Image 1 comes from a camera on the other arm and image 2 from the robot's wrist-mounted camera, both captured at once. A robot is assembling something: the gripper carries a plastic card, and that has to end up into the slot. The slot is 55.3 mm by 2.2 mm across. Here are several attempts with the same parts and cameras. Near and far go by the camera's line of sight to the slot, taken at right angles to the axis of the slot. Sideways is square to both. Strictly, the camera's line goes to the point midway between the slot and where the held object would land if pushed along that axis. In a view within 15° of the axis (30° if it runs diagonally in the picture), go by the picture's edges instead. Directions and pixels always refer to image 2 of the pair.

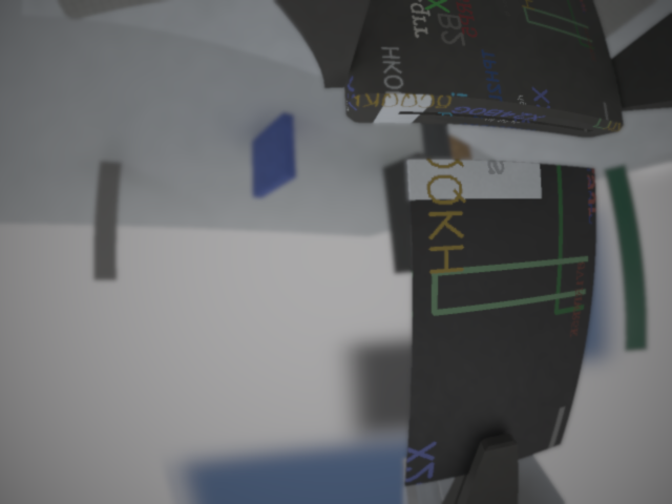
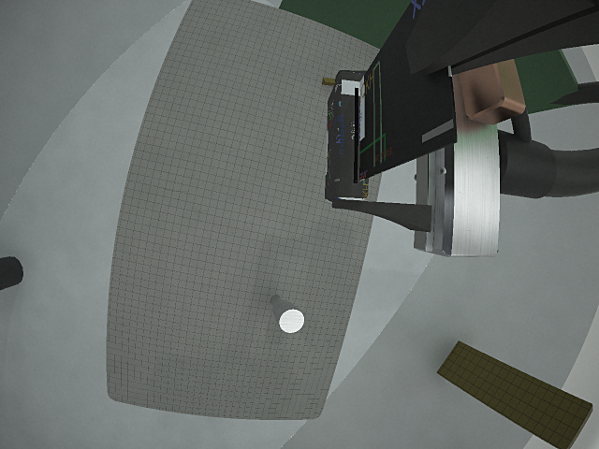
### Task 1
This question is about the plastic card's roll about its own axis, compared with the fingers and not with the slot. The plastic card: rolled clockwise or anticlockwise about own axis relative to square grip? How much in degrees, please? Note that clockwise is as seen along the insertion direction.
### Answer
7 deg clockwise
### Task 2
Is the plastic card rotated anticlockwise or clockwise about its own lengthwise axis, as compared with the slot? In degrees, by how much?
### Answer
0 deg
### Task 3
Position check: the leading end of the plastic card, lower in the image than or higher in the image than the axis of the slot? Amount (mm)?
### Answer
0.5 mm lower
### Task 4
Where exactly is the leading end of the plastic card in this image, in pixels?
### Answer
(360, 129)
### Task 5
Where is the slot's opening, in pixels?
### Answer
(356, 133)
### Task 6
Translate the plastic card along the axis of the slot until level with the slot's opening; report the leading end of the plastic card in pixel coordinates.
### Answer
(356, 134)
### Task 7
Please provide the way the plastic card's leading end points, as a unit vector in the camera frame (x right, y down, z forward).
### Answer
[-0.07, -0.03, 1.00]

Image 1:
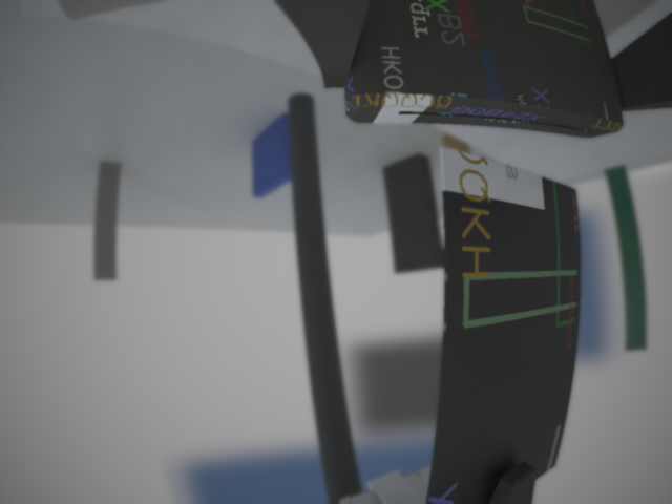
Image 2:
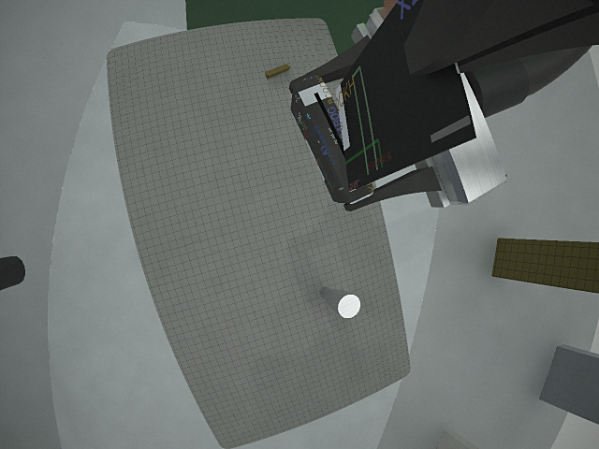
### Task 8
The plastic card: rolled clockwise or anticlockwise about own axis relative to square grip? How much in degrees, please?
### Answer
0 deg
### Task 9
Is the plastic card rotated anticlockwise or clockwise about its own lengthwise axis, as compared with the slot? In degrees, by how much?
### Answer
20 deg clockwise
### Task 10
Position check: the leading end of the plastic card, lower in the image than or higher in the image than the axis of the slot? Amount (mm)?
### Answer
3.2 mm lower
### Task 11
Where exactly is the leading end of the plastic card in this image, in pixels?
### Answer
(343, 138)
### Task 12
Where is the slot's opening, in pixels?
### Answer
(337, 137)
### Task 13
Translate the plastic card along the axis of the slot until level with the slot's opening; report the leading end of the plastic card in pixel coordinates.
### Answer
(338, 143)
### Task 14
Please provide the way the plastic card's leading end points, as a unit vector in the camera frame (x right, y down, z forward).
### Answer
[-0.19, 0.05, 0.98]

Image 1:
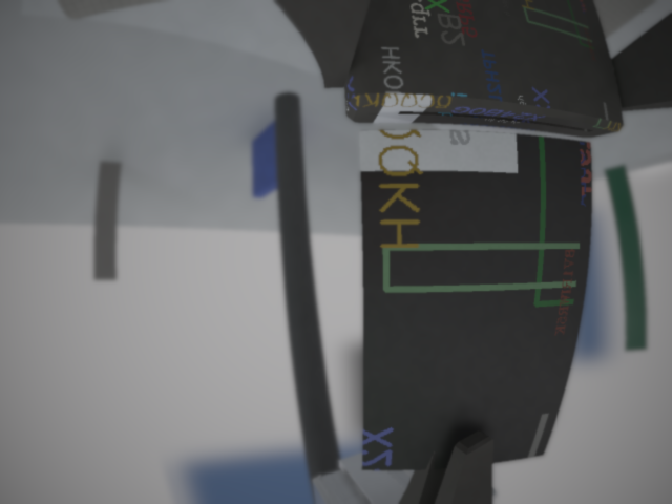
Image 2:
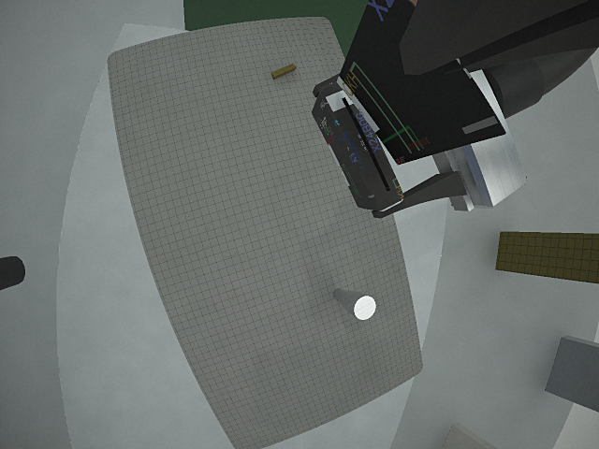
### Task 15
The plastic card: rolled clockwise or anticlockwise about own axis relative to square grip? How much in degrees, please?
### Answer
31 deg anticlockwise
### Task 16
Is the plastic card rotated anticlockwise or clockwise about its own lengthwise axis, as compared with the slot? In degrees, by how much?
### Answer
10 deg anticlockwise
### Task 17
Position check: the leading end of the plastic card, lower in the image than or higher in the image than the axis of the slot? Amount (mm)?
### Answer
10.7 mm higher
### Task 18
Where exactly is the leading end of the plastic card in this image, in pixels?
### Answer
(368, 122)
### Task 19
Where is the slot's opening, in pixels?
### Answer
(366, 143)
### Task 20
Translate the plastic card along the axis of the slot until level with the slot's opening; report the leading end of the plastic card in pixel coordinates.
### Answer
(365, 124)
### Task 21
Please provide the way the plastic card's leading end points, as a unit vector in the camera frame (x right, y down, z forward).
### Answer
[-0.02, -0.09, 1.00]

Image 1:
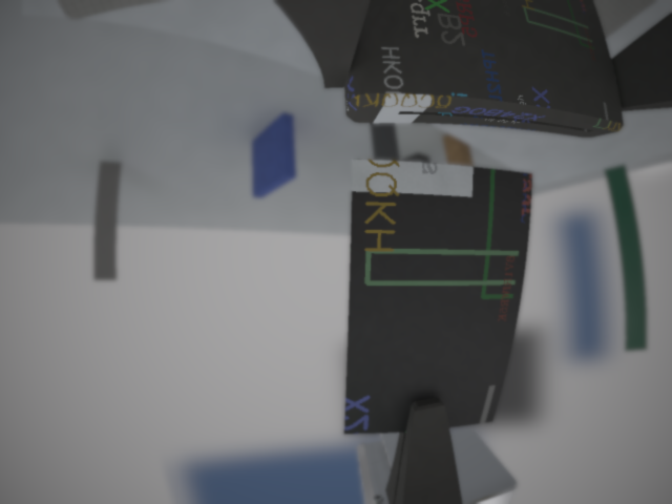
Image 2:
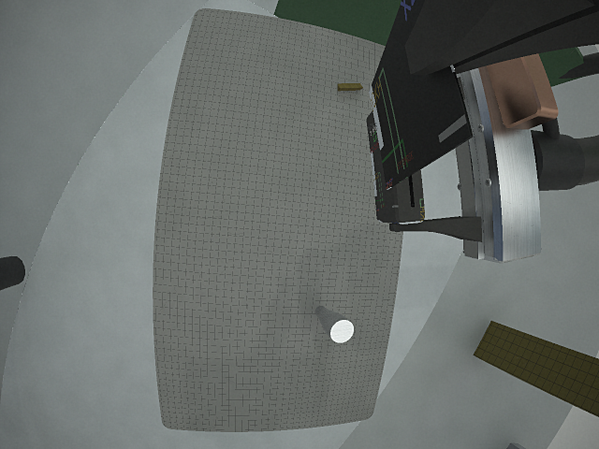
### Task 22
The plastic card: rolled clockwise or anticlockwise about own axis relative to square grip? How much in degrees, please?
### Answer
1 deg anticlockwise
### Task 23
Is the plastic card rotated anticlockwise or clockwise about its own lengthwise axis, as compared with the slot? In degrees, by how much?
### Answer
2 deg anticlockwise
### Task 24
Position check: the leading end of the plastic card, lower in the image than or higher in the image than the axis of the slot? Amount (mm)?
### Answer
7.5 mm higher
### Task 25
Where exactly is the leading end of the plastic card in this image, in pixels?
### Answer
(378, 138)
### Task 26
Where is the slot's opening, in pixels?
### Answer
(407, 157)
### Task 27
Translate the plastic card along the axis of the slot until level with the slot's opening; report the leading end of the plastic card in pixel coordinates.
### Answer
(374, 142)
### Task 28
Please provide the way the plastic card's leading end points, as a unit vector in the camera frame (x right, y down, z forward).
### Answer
[0.05, 0.03, 1.00]

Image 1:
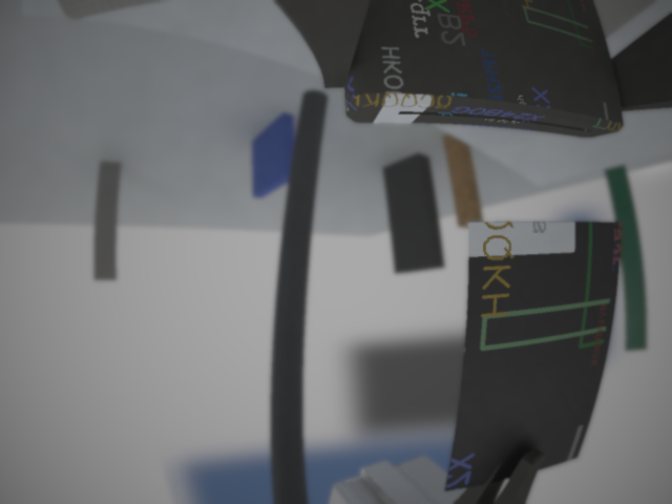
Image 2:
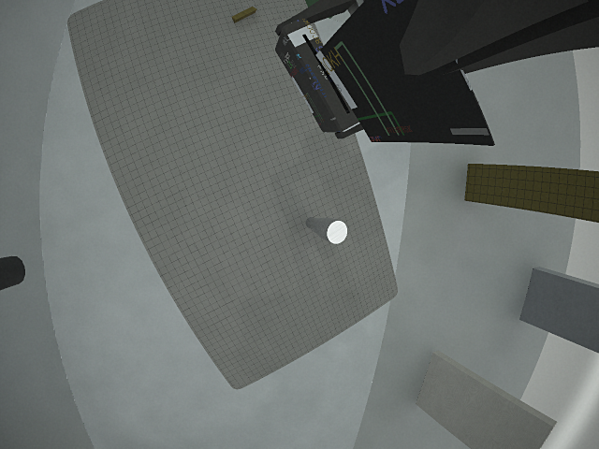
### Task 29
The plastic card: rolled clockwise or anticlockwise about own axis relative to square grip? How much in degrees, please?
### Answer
30 deg anticlockwise
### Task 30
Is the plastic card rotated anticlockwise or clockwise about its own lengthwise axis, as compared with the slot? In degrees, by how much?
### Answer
4 deg anticlockwise
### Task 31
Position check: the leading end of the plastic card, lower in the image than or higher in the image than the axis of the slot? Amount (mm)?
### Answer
18.5 mm lower
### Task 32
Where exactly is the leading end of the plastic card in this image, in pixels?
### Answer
(345, 98)
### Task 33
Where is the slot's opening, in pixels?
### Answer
(326, 73)
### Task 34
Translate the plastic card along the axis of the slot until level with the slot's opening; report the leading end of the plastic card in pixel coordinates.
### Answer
(331, 103)
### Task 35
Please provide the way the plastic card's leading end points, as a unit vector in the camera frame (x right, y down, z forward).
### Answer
[-0.19, -0.25, 0.95]

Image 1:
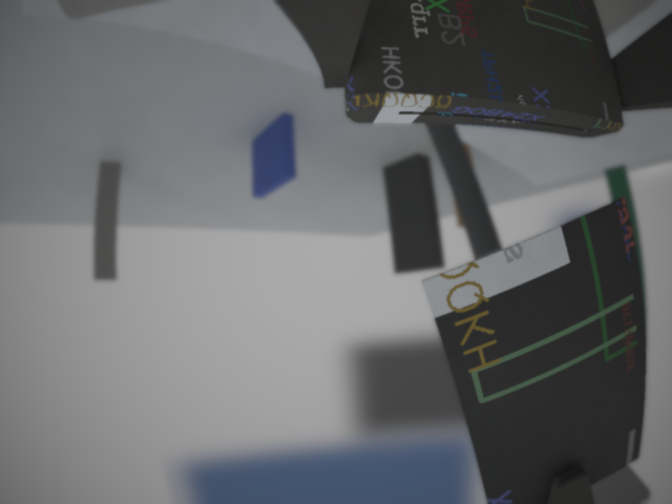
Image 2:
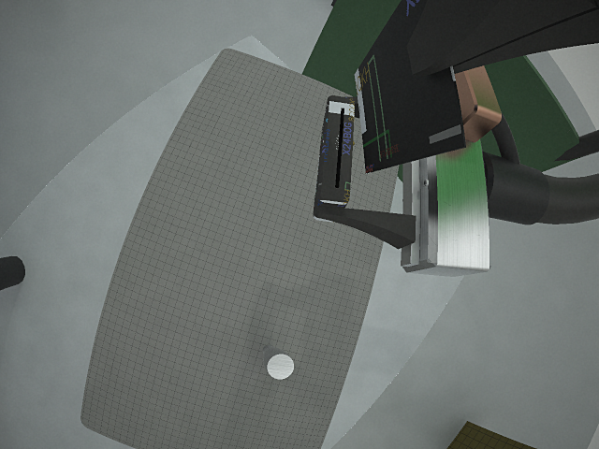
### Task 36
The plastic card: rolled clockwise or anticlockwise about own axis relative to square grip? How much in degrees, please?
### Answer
0 deg
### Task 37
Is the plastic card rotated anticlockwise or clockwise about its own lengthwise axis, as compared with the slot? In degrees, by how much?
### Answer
12 deg anticlockwise
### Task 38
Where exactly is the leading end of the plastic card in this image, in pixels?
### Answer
(361, 122)
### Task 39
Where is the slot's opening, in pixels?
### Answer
(340, 144)
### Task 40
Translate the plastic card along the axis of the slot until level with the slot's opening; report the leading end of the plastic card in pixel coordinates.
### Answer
(351, 146)
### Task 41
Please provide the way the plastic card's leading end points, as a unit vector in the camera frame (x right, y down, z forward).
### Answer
[-0.06, -0.09, 0.99]
